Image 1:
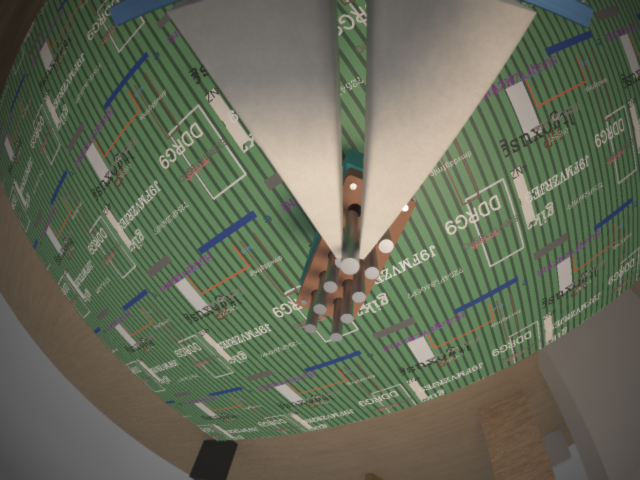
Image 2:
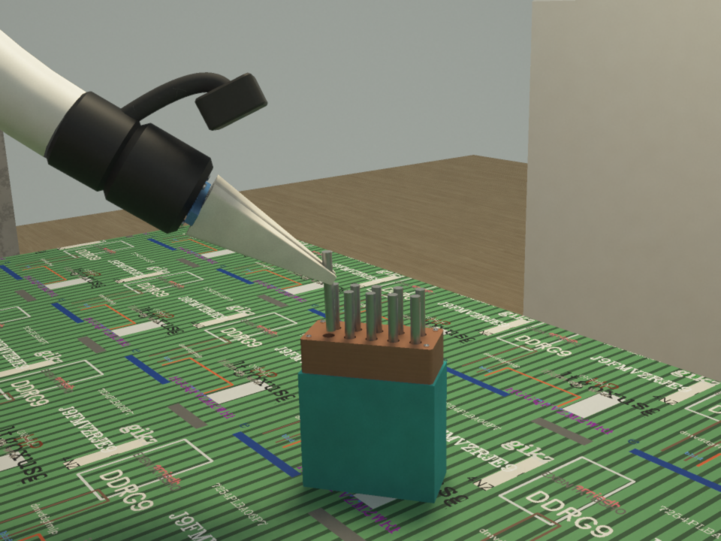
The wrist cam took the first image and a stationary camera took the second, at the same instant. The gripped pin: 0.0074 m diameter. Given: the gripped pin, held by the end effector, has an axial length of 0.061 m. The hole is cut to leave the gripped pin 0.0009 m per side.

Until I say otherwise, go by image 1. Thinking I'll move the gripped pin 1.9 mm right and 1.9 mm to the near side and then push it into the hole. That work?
Yes. It's already straight, so go ahead.
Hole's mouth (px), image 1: (354, 210)
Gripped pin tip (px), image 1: (351, 216)
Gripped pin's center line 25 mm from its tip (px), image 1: (351, 232)
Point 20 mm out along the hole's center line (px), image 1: (355, 222)
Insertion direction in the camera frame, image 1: [0.11, -0.41, 0.90]
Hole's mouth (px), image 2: (328, 335)
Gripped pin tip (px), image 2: (331, 330)
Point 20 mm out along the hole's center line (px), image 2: (327, 310)
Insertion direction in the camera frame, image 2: [0.02, 0.96, 0.28]
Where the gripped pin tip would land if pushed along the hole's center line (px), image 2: (331, 336)
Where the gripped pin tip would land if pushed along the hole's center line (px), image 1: (351, 213)
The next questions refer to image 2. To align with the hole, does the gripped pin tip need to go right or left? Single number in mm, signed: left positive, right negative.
2.0
